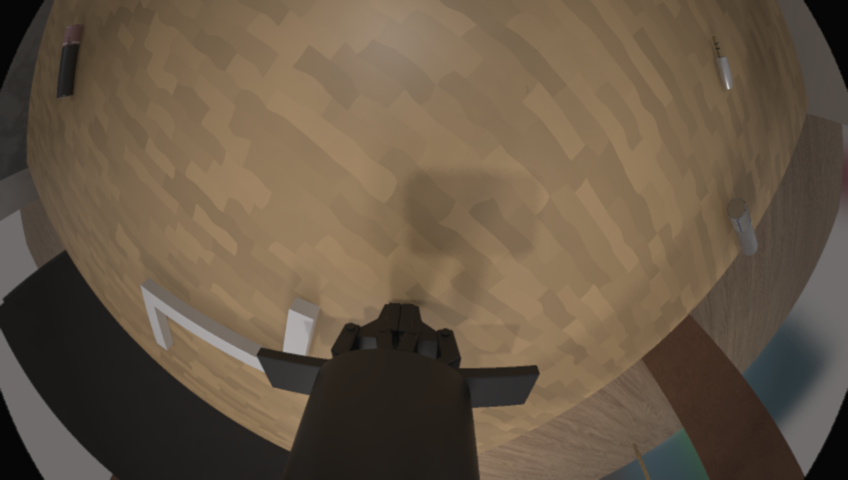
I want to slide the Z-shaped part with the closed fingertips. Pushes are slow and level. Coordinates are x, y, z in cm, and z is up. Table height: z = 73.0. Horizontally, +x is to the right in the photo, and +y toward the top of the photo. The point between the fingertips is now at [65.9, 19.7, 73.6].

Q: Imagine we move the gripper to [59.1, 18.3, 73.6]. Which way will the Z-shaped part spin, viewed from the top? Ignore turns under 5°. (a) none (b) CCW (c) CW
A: a
